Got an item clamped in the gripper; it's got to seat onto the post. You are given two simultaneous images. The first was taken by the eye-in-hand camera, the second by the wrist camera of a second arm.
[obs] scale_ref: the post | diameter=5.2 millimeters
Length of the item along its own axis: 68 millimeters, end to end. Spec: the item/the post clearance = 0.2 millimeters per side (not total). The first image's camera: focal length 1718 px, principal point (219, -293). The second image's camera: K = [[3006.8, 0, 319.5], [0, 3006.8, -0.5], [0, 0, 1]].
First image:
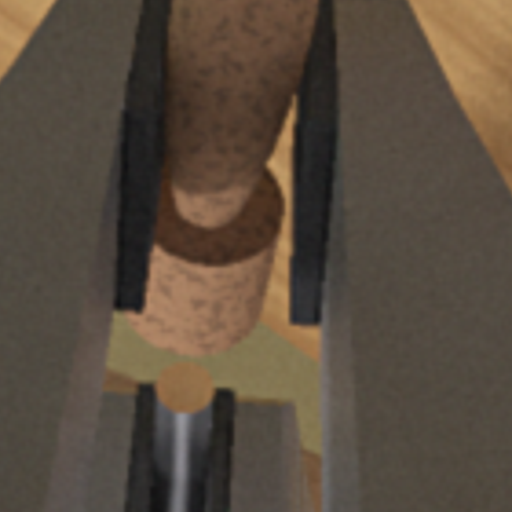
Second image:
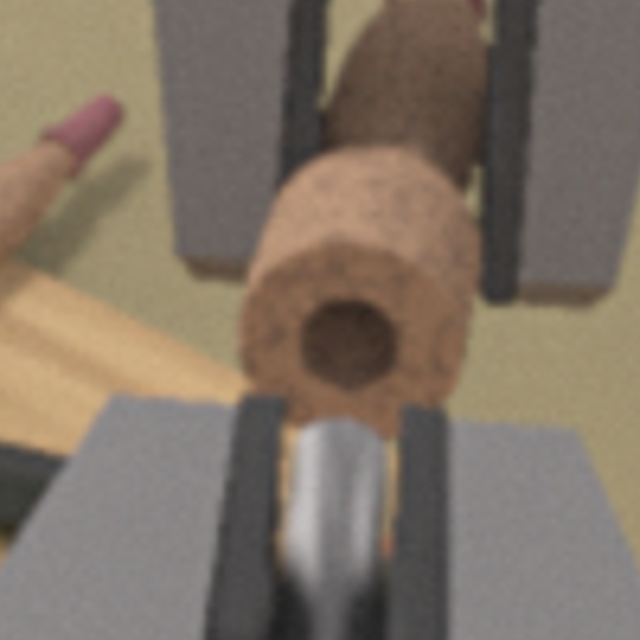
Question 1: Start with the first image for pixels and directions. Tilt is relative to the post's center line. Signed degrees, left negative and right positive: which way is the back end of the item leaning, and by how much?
+4.6°
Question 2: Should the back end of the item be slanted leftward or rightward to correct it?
It should be slanted leftward.
